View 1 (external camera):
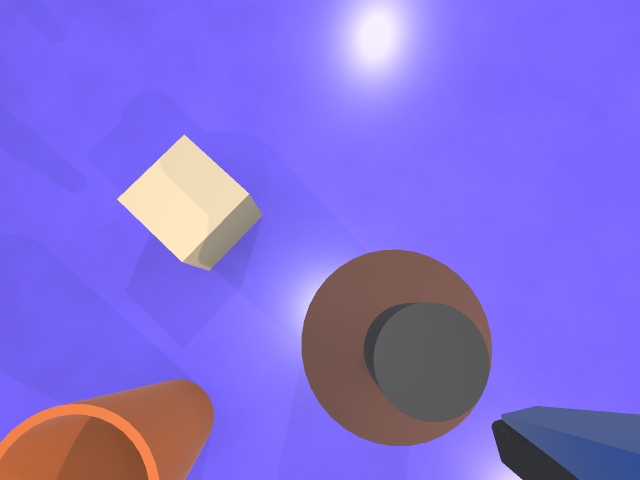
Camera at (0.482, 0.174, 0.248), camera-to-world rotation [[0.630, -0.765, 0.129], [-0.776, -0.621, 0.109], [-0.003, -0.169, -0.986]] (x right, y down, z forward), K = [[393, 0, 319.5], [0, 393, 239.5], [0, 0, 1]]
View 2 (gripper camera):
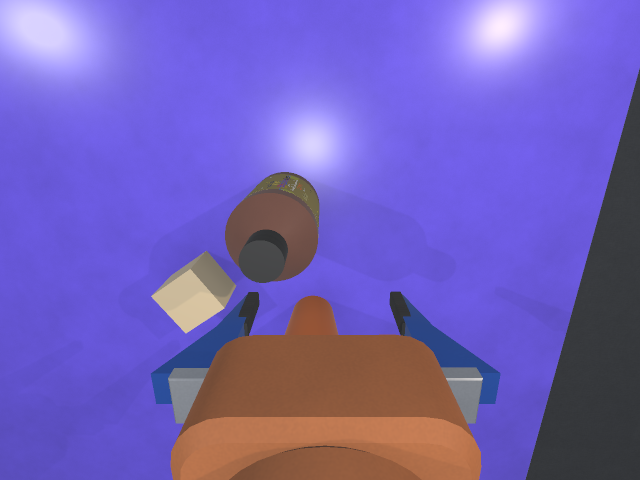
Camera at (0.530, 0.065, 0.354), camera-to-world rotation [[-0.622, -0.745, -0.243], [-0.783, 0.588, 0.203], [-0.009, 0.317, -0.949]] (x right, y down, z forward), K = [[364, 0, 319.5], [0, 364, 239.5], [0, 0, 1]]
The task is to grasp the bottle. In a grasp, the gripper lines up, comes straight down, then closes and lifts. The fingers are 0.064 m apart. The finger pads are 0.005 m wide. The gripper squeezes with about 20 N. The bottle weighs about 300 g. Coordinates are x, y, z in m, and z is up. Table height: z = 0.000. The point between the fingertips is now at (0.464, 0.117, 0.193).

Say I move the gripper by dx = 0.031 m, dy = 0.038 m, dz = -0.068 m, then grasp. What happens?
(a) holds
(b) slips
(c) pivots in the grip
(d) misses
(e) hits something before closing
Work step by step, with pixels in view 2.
Open fingertips: (203, 249) and (299, 248)
Their height above the table: 0.125 m
Way in: clear.
The fingers overlap it by 0.024 m from their tips.
Width at the pads: 0.029 m
Once gripped, the pads press on it head-on.
Weight: about 300 g
Center of mass: (278, 222), 0.000 m horizontally from the middle of where it's gripped
The pads can hold that.
Answer: a

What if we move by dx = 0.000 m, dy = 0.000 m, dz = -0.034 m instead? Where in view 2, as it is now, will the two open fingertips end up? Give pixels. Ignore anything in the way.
(269, 270) and (379, 270)

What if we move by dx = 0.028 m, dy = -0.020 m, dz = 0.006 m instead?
(249, 234) and (392, 234)

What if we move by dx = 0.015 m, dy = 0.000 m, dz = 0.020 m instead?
(227, 295) and (377, 295)

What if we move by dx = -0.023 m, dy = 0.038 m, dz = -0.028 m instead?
(244, 339) and (351, 338)
